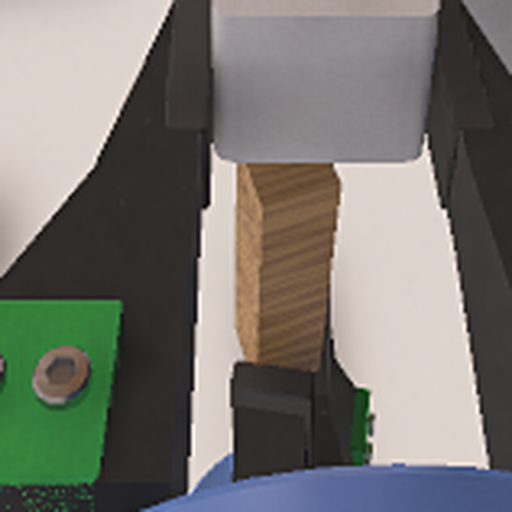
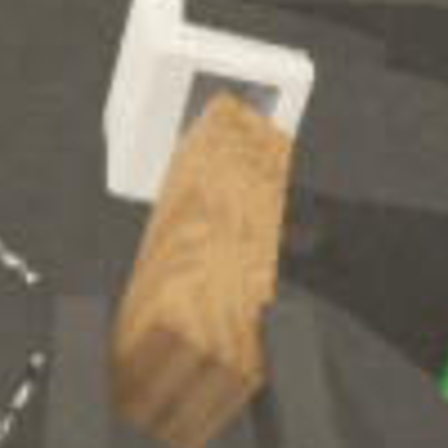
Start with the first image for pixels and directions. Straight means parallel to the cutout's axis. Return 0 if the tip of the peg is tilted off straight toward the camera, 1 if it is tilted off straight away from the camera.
0
